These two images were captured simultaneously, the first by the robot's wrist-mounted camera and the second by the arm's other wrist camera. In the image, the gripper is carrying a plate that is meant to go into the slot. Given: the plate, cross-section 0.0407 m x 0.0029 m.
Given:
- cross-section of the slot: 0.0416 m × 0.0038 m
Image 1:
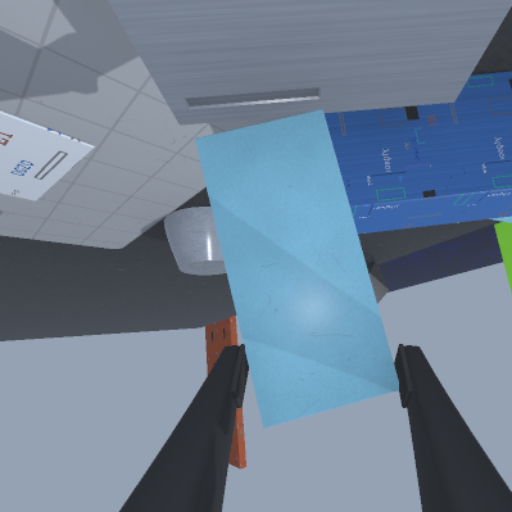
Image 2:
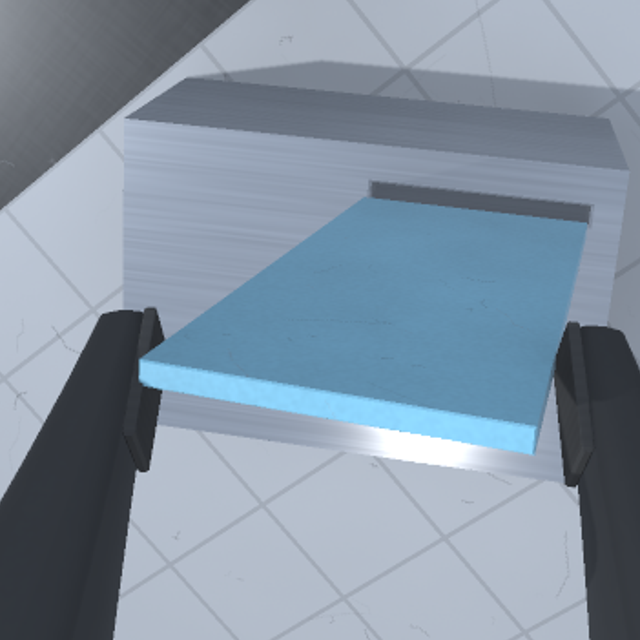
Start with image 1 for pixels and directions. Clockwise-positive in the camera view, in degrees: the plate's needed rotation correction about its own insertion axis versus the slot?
2°
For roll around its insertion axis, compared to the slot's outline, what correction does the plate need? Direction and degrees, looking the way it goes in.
Clockwise 2°
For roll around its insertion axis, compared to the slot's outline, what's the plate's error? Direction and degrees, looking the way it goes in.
Counterclockwise 2°
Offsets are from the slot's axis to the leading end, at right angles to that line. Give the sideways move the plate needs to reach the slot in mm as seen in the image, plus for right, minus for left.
-1.1 mm
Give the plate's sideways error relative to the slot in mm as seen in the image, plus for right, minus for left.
+1.1 mm
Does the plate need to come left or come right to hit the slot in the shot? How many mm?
Left, 1.1 mm
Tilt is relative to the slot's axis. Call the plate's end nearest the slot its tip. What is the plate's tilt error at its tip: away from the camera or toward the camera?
The tip is off by 6° toward the camera.
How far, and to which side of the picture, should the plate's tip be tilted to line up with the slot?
8° to the right
